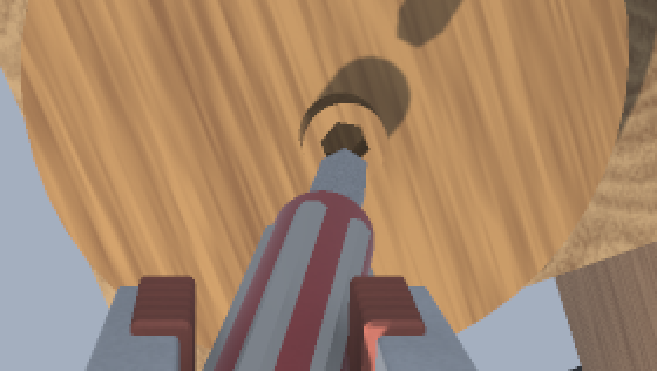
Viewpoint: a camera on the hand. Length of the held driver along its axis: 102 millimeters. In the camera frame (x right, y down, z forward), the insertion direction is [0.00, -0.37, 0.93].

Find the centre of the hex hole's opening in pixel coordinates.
[345, 145]
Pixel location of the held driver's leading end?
[344, 172]
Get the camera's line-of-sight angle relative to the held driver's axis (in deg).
18 degrees
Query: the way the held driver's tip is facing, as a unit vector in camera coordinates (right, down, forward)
[0.18, -0.43, 0.88]
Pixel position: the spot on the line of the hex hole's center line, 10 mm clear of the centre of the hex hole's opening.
[350, 157]
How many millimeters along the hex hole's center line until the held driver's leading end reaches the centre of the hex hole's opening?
Unclear when looking along the axis: about 18 to 42 mm. A side view would help.
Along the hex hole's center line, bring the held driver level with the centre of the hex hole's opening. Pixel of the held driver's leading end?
[333, 145]
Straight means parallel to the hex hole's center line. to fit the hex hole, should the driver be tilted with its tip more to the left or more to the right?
left
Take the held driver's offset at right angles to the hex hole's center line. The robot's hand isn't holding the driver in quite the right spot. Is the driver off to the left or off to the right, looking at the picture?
It's off to the left.
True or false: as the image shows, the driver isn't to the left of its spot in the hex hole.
False
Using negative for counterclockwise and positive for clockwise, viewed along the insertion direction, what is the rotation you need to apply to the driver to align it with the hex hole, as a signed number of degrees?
-21°
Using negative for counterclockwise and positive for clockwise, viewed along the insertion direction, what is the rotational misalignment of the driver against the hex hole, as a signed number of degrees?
+21°
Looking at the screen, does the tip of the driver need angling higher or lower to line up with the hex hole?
Lower
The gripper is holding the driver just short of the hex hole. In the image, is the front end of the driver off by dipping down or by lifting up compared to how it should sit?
up
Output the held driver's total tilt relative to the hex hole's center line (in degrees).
11 degrees
